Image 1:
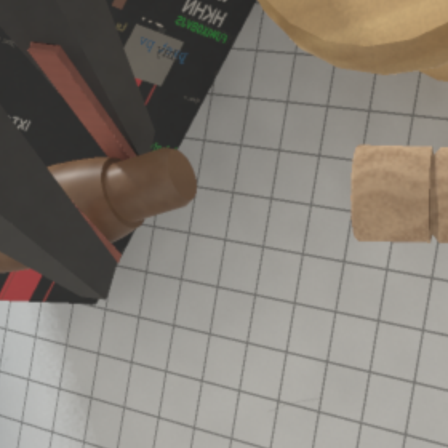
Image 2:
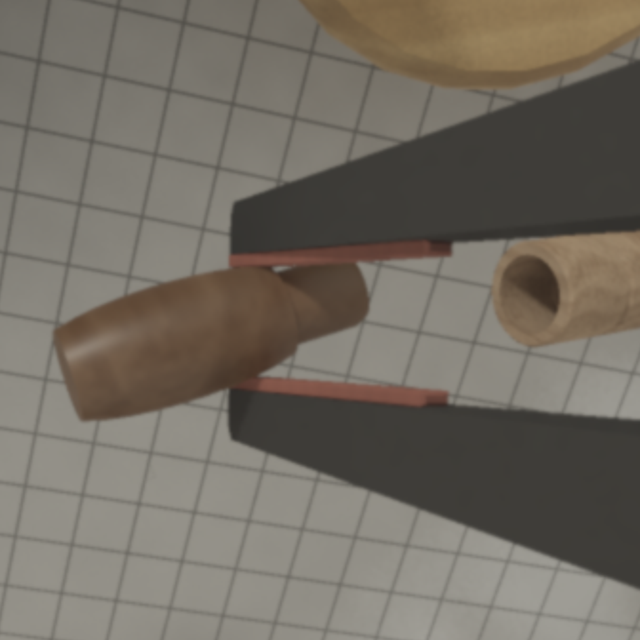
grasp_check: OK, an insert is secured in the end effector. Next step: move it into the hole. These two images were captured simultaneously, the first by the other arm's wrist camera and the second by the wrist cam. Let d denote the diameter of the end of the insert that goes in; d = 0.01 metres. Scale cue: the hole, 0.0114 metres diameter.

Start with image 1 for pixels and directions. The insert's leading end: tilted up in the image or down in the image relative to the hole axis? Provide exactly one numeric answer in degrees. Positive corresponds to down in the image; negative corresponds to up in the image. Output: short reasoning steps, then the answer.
Leading end at (182, 174)
10 mm back along its center line: (128, 191)
If it were straight, that would be at (120, 173)
The difference has a component of 18.0 px down in the image
At about 6.17 px/mm, that's 18.0 / 6.17 = 2.9 mm
Its back end leans asin(2.9 / 10) = 17° that way, so its leading end points up in the image
=> -17

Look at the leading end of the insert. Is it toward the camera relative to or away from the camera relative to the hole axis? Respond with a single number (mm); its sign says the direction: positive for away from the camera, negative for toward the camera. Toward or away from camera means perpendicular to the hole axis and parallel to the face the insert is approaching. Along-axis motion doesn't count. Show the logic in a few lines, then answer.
Image 1: leading end at (182, 174), hole at (356, 193)
Image 2: leading end at (355, 287), hole at (528, 294)
Let g be the gap along the axis, d the offset away from image 1's camera, and s the offset downward in image 1
s ≈ -2.3 mm
In image 1 it looks 27.9 mm out along the axis: 0.99 g - 0.12 d = 27.9
In image 2 it looks 21.7 mm out along the axis: 0.68 g + 0.63 d + 0.37 s = 21.7
Solving: g = 28.8 mm, d = 4.8 mm
=> 4.8

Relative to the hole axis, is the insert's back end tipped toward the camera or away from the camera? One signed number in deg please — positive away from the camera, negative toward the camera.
12

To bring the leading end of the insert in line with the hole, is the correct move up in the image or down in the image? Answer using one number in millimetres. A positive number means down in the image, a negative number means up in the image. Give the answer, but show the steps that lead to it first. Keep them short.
Leading end at (182, 174), hole at (356, 193)
Gap along the axis ≈ 28.7 mm
Pushed straight in, it lands at (360, 179)
Its miss has a component of 14.2 px up in the image
Scale that way ≈ 6.26 px/mm
Offset = 14.2 / 6.26 = 2.3 mm
=> 2.3
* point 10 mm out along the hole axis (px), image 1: (293, 191)
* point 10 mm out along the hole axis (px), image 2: (477, 302)
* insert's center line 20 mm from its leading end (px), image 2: (213, 331)
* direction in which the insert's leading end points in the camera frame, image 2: [0.93, -0.30, 0.19]
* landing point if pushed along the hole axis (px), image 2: (510, 267)
